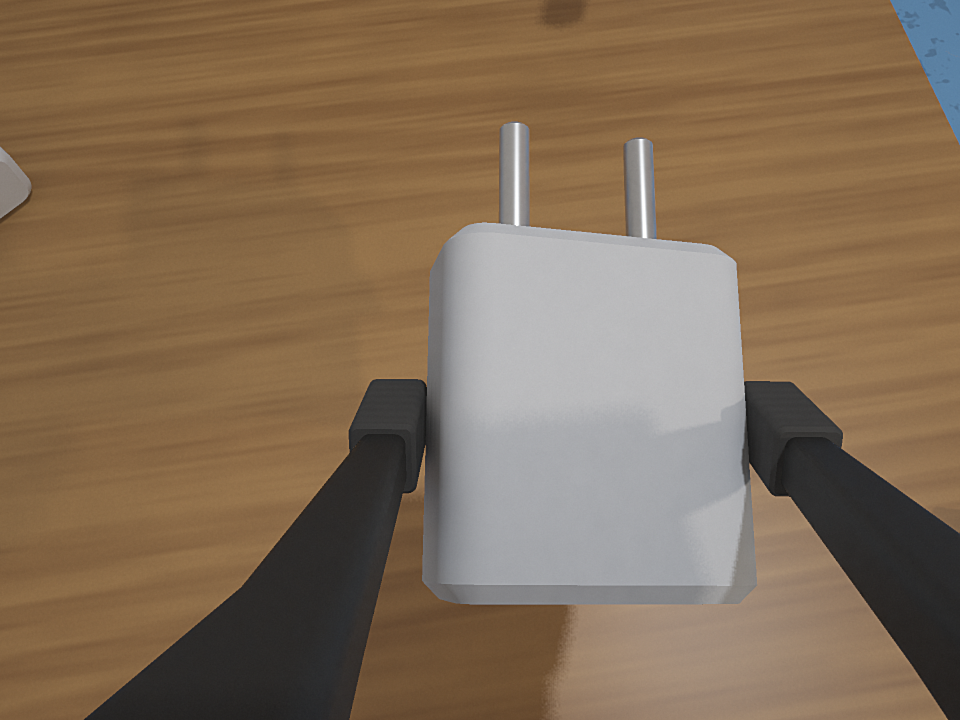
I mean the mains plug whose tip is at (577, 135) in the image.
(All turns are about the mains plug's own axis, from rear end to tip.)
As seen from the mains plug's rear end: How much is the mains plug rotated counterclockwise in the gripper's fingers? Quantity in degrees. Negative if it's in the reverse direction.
-14
